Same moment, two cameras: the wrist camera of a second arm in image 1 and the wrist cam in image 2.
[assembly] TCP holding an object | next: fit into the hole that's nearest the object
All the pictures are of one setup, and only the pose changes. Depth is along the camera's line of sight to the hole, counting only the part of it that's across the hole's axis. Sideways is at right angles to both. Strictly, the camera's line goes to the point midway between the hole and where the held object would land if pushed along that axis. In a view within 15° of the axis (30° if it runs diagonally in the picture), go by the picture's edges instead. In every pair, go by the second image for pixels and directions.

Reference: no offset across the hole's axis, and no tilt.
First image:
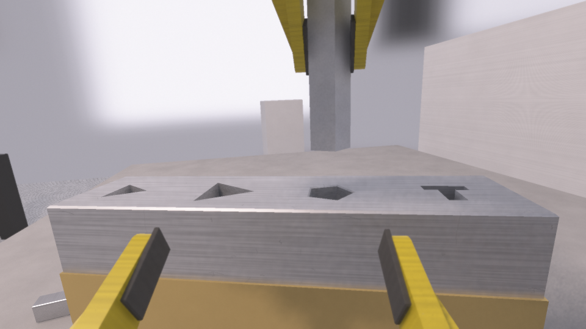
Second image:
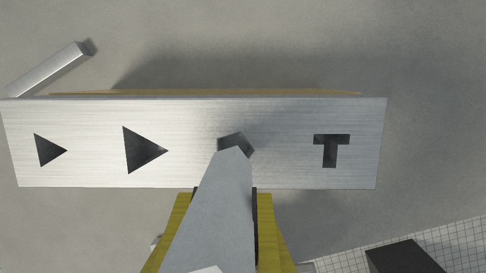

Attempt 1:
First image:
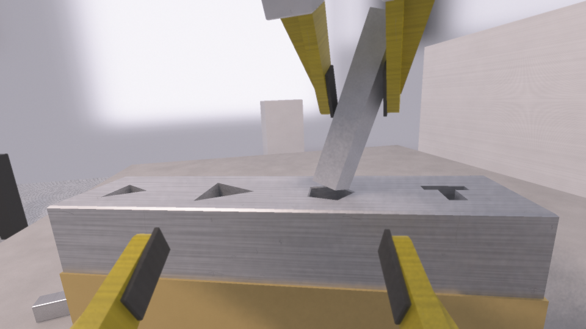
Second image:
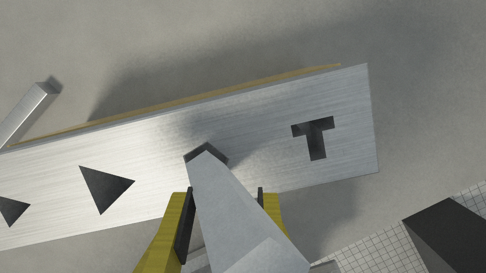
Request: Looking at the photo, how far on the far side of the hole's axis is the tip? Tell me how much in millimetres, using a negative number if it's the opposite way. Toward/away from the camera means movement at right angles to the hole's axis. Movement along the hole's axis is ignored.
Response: 0.6
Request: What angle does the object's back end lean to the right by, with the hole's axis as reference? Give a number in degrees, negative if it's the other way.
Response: 14
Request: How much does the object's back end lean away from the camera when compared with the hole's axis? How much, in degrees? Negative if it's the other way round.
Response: -13
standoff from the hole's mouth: 4.7 mm

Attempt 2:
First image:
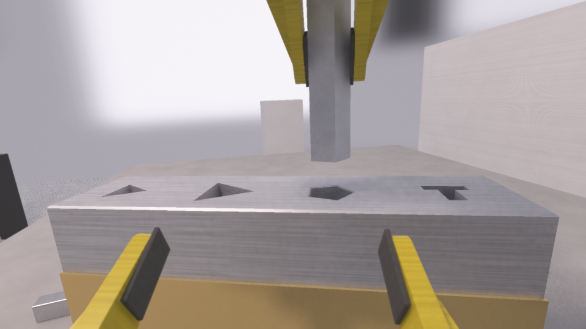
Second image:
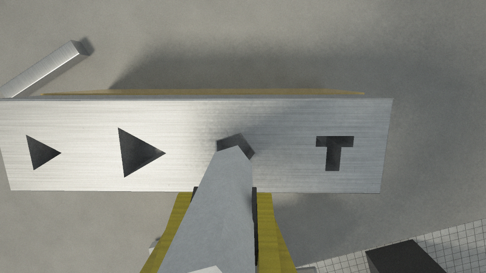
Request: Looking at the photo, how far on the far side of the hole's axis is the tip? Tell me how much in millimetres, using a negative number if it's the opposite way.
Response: 0.0
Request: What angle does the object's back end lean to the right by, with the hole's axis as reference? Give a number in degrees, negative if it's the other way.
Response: 0
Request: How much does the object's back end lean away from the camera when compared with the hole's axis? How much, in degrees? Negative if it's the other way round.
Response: 0
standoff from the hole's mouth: 16.1 mm

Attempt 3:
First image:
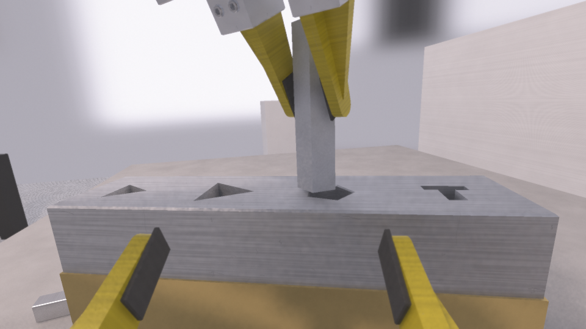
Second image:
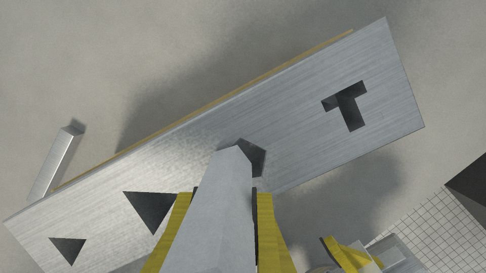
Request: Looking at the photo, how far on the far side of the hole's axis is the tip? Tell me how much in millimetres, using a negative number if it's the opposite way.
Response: 1.1
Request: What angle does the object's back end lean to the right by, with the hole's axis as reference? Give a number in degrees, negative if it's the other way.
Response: 0
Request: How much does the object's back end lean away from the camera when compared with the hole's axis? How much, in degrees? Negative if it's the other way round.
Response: 0
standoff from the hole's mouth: 1.7 mm

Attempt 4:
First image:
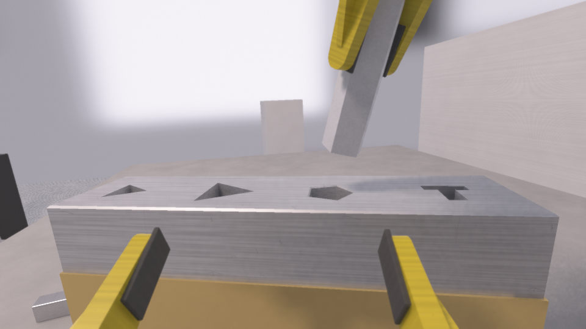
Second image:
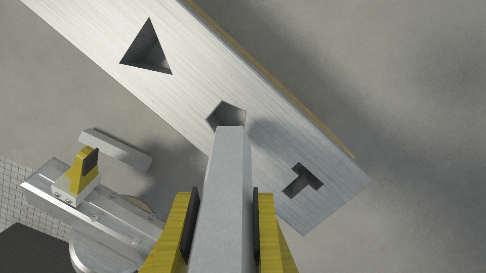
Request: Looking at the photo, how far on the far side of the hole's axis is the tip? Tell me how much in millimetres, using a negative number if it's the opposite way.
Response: 0.7
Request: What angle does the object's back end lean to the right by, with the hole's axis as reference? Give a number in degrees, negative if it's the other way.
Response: 12
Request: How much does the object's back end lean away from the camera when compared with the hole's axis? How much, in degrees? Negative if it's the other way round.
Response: 12
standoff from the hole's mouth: 20.1 mm

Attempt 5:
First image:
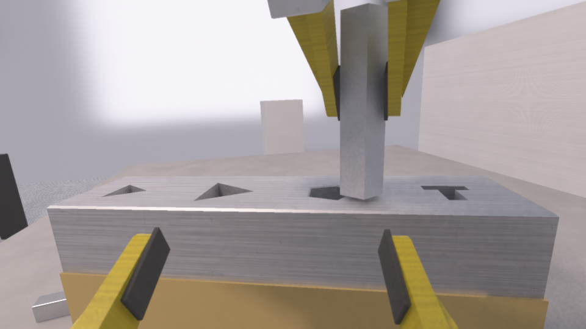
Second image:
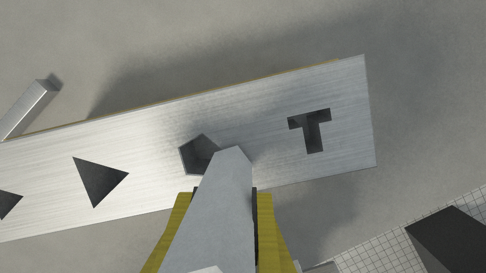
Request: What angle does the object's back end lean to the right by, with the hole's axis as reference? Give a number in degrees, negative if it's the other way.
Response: 0
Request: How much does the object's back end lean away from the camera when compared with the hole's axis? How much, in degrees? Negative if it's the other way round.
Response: 0
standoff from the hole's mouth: 1.9 mm
